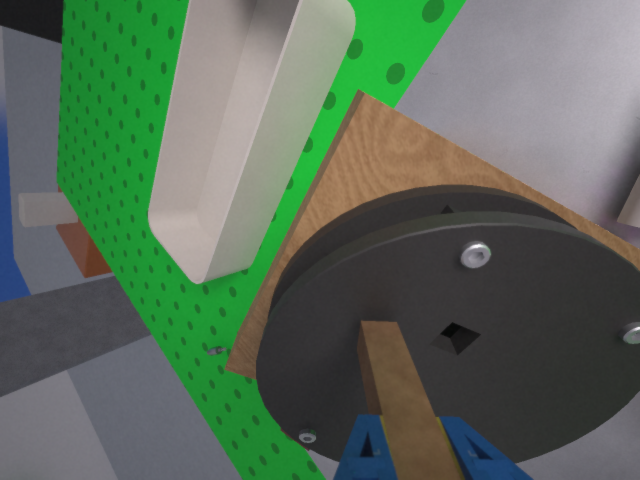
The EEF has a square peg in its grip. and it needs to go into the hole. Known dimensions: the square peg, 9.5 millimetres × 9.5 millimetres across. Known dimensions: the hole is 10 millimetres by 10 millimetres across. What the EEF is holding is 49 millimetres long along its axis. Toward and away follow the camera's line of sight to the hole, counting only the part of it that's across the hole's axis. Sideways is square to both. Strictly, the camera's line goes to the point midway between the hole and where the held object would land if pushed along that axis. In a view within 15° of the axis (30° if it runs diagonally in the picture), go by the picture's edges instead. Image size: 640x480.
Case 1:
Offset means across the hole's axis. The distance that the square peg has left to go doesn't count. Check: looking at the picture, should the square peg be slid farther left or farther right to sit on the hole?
Farther right
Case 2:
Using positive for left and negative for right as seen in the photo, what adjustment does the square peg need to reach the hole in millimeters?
-19.7 mm
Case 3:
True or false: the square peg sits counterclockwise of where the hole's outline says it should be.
True.
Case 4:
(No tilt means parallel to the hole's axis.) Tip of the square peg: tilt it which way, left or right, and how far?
6° to the right
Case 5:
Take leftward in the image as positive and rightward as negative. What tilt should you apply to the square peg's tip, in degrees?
-6°
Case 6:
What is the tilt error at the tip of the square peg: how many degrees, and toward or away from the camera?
6° away from the camera
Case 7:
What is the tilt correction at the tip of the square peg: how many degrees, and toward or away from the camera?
6° toward the camera
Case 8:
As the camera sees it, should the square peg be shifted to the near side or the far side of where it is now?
the far side
